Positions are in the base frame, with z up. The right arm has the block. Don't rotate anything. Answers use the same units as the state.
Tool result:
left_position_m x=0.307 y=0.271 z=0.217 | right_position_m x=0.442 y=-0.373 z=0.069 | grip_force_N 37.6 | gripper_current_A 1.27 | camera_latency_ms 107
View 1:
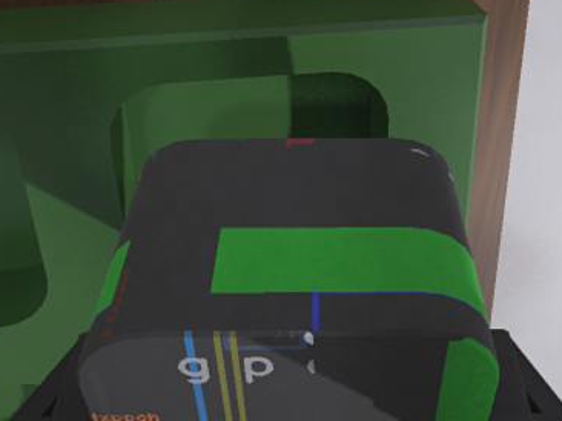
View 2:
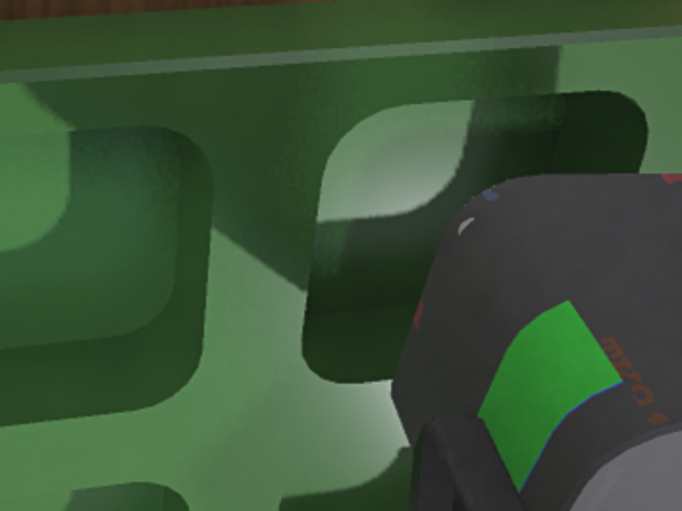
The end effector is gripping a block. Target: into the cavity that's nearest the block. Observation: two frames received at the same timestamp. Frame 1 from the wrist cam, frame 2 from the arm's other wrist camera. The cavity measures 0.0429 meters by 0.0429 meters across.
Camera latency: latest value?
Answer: 107 ms
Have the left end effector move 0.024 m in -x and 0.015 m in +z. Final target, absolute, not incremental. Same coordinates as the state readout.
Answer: x=0.283 y=0.271 z=0.232
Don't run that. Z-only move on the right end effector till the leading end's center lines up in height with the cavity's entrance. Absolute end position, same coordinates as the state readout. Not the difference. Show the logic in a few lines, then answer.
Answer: Now at x=0.442 y=-0.373 z=0.069
Move by x=0.000 y=0.000 z=-0.015
x: 0.442 + 0.000 = 0.442
y: -0.373 + 0.000 = -0.373
z: 0.069 - 0.015 = 0.054
So: x=0.442 y=-0.373 z=0.054
